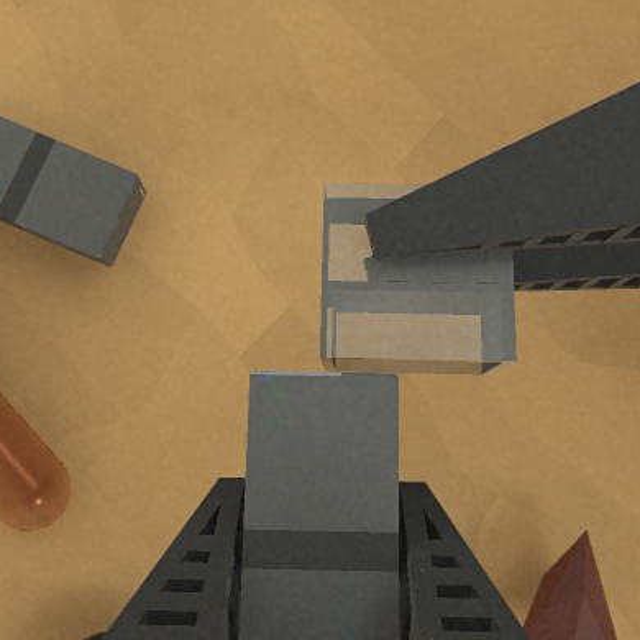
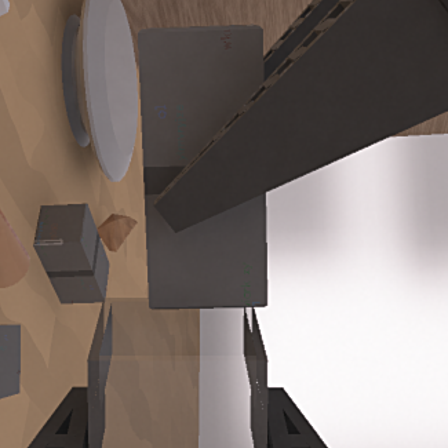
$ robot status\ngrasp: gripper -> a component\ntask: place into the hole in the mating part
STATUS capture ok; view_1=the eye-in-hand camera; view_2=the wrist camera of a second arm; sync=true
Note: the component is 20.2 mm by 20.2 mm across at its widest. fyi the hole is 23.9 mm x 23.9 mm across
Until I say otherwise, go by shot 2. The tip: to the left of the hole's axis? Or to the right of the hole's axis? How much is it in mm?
Right, 5 mm
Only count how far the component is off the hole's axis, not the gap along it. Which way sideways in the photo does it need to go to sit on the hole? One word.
left
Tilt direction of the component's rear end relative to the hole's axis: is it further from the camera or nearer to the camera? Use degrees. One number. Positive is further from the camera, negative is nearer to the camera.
-0.2
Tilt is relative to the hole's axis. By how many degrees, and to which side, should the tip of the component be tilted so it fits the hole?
2.0° to the left
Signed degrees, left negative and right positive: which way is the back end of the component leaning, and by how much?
-2.0°
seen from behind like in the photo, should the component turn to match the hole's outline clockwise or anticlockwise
anticlockwise
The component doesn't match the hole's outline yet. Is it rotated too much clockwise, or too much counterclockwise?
It's rotated too much clockwise.
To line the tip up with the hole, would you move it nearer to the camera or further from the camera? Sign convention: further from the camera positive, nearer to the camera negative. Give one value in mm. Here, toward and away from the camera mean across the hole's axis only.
-13
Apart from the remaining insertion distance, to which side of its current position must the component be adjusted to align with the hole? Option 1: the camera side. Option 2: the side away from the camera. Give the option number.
1
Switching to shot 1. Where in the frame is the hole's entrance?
(412, 367)
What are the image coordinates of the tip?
(324, 374)
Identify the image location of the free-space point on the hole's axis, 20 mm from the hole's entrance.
(412, 508)
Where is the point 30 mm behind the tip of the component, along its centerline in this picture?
(319, 598)
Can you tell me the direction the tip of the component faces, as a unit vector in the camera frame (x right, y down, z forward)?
[0.02, -0.96, 0.27]
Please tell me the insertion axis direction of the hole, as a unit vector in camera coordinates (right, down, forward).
[0.02, -0.95, 0.30]
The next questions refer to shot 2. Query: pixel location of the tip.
(208, 289)
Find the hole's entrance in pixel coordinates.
(177, 326)
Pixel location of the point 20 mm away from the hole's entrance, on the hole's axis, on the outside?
(177, 208)
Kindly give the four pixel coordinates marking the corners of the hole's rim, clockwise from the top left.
(111, 300), (243, 300), (256, 355), (98, 355)
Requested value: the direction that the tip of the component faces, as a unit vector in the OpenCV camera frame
[0.03, 0.99, 0.14]
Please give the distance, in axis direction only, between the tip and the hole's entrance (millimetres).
2 mm
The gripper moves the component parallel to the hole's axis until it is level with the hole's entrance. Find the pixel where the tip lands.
(208, 298)
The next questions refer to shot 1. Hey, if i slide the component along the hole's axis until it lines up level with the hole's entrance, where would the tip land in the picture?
(324, 362)
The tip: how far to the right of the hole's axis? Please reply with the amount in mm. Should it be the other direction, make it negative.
-13
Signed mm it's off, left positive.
13 mm
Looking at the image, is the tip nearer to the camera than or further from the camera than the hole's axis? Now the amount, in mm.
Nearer, 6 mm
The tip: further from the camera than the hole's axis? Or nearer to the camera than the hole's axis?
Nearer
